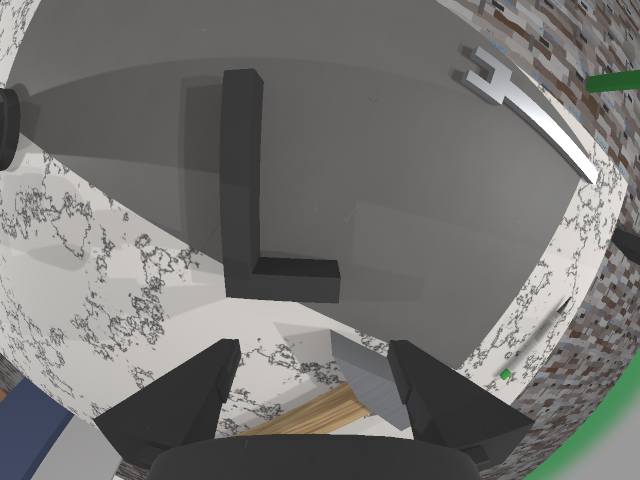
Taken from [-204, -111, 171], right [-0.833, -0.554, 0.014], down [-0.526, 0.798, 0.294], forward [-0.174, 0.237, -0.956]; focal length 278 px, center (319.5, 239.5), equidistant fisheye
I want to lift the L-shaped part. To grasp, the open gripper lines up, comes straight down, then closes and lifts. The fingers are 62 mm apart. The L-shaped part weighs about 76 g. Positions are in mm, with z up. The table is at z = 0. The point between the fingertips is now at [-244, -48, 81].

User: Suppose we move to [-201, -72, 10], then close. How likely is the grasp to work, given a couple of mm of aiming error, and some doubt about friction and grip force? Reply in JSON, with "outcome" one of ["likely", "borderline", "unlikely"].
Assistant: {"outcome": "likely"}
